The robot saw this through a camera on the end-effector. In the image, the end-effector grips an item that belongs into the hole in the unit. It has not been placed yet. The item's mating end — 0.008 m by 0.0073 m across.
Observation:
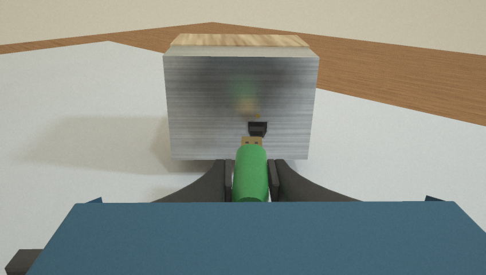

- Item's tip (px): x=251, y=144
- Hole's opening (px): x=257, y=129
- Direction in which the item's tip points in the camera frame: [0.03, -0.44, 0.90]
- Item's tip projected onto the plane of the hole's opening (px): x=249, y=129
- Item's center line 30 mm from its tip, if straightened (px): x=256, y=186
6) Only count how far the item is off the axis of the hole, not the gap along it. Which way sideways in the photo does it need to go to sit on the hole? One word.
right
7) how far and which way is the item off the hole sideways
3 mm left
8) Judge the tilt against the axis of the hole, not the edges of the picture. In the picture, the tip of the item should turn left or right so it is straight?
left
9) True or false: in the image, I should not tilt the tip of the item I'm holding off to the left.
False
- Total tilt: 3.9°
